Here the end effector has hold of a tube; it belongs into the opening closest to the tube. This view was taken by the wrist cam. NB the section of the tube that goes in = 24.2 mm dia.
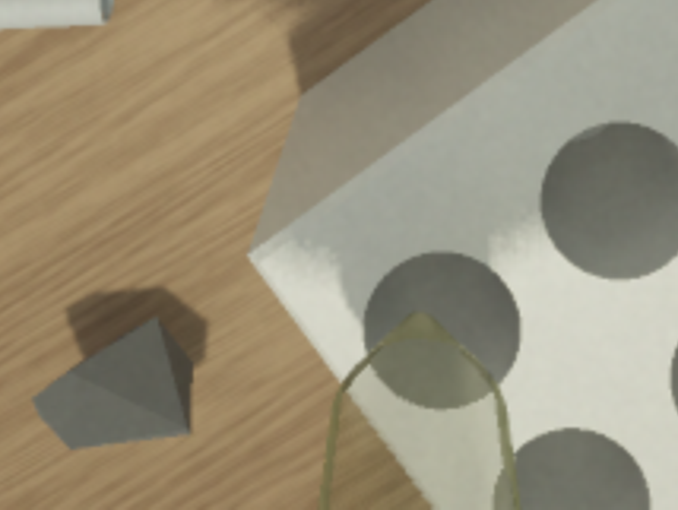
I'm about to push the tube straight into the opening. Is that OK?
No. Shift the tube 4 mm right and 4 mm away from the camera. Then slide it straight in.

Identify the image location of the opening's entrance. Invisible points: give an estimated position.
(442, 330)

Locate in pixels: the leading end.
(419, 330)

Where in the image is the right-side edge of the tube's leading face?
(438, 330)

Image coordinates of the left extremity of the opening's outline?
(362, 332)

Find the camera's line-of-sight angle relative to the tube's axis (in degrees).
31°

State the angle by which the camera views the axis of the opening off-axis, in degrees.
31°

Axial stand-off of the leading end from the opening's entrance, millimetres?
6 mm

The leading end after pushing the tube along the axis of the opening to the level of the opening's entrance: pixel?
(419, 307)

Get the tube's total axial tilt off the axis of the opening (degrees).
0°
